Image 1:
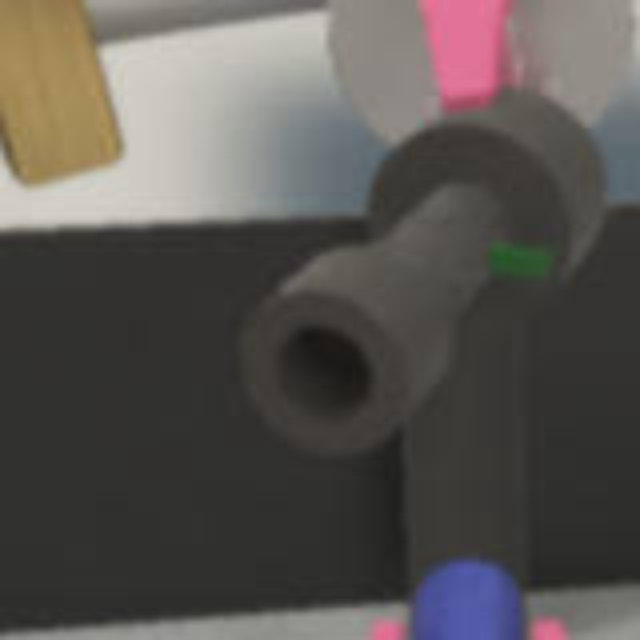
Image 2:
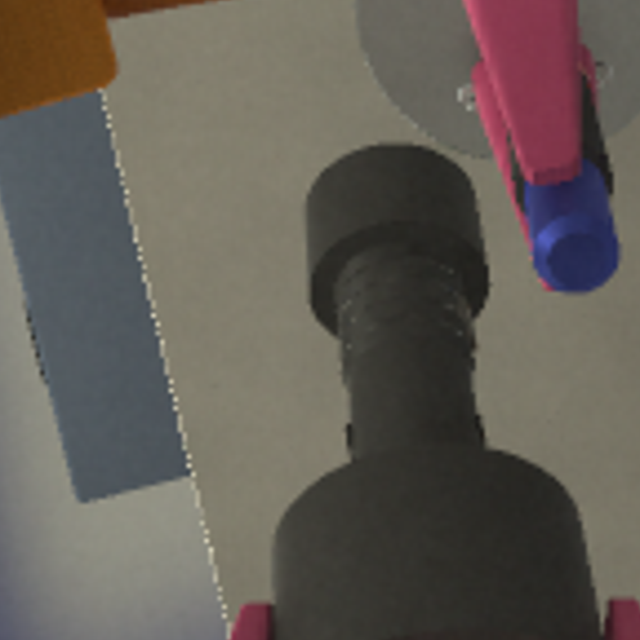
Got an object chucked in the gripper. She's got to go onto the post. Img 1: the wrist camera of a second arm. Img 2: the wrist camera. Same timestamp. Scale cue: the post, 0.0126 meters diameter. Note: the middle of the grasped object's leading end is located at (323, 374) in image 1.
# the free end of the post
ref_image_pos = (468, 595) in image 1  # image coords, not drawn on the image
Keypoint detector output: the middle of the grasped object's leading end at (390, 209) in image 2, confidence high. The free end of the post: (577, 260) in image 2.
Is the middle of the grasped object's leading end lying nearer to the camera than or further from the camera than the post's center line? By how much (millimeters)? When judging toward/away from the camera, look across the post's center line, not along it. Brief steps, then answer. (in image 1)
Image 1: leading end at (323, 374), post at (468, 595)
Image 2: leading end at (390, 209), post at (577, 260)
Let g be the gap along the axis, d the offset away from image 1's camera, and s the offset to the right in image 1
s ≈ -20.0 mm
In image 1 it looks 27.3 mm out along the axis: 0.56 g - 0.83 d - 0.07 s = 27.3
In image 2 it looks -22.9 mm across the axis (right is positive): 1.0 d + 0.06 s = -22.9
Solving: g = 14.1 mm, d = -21.7 mm
=> nearer, 21.7 mm
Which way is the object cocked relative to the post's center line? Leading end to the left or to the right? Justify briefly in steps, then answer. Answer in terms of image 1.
Leading end at (323, 374)
50 mm back along its center line: (452, 244)
If it were straight, that would be at (349, 228)
The difference has a component of 103.2 px to the right
At about 6.59 px/mm, that's 103.2 / 6.59 = 15.7 mm
Its tail end leans asin(15.7 / 50) = 18° that way, so its leading end points to the left
=> left
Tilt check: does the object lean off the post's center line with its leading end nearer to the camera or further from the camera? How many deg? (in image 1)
0°
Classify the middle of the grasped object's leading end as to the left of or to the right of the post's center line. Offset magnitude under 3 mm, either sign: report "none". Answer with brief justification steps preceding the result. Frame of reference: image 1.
Leading end at (323, 374), post at (468, 595)
Gap along the axis ≈ 14.0 mm
Pushed straight on, it lands at (313, 427)
Its miss has a component of 167.2 px to the left
Scale that way ≈ 8.36 px/mm
Offset = 167.2 / 8.36 = 20.0 mm
=> left
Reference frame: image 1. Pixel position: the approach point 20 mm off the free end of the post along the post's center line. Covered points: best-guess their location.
(468, 511)
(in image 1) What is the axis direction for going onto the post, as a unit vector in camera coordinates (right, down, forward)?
[0.00, 0.41, -0.91]
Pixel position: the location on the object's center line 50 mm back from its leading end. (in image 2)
(422, 496)
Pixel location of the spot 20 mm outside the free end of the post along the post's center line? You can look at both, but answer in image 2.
(589, 321)
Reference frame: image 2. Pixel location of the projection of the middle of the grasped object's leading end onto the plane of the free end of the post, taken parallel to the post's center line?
(392, 171)
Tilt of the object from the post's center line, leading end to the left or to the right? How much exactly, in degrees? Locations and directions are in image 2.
left, 3°
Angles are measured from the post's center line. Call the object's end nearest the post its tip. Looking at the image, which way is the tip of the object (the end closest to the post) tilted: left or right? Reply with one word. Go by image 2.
left
